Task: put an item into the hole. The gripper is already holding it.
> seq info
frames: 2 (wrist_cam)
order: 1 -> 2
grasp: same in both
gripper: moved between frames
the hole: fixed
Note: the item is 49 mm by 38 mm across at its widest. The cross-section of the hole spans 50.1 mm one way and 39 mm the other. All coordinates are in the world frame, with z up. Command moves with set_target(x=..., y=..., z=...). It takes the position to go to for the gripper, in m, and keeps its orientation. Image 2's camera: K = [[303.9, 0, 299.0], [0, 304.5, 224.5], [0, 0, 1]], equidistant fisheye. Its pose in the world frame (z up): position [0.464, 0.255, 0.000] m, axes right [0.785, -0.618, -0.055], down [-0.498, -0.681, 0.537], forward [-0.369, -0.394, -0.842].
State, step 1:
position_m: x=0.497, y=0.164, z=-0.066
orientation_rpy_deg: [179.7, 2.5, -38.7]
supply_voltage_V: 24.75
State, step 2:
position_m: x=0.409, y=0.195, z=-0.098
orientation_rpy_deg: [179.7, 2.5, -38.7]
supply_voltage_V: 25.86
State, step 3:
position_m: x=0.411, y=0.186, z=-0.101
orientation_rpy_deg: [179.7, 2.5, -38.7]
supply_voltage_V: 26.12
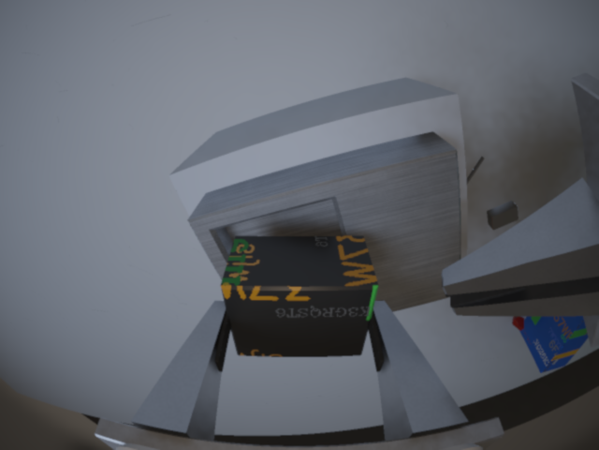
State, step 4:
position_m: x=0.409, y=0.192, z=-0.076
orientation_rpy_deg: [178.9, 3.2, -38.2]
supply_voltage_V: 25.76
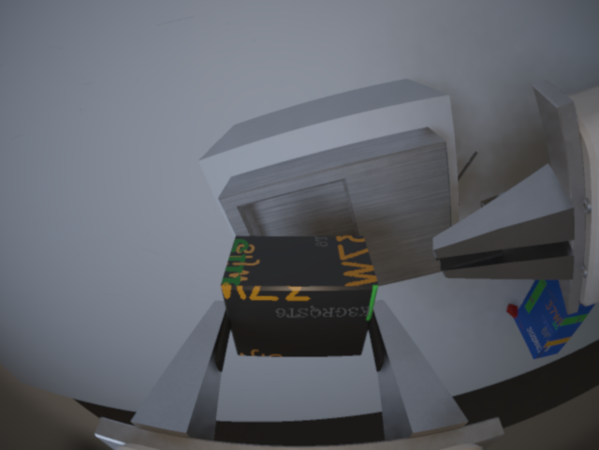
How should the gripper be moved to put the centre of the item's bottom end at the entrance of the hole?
set_target(x=0.409, y=0.193, z=-0.107)

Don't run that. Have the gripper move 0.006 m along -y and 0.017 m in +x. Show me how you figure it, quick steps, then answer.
Now at x=0.409, y=0.192, z=-0.076
Move by x=0.017, y=-0.006, z=0.000
x: 0.409 + 0.017 = 0.426
y: 0.192 - 0.006 = 0.186
z: -0.076 + 0.000 = -0.076
Final answer: set_target(x=0.426, y=0.186, z=-0.076)

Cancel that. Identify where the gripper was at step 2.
x=0.409, y=0.195, z=-0.098

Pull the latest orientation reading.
[178.9, 3.2, -38.2]
